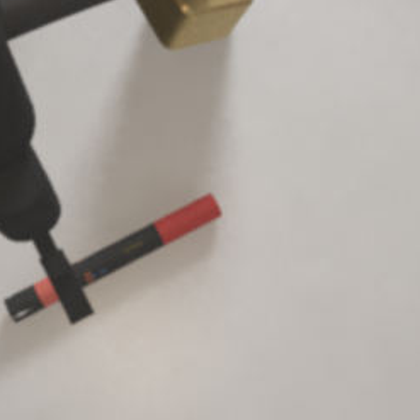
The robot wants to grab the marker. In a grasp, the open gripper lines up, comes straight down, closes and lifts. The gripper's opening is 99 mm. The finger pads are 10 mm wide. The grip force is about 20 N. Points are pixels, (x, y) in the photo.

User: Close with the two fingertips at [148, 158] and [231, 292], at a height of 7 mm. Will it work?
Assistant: Yes
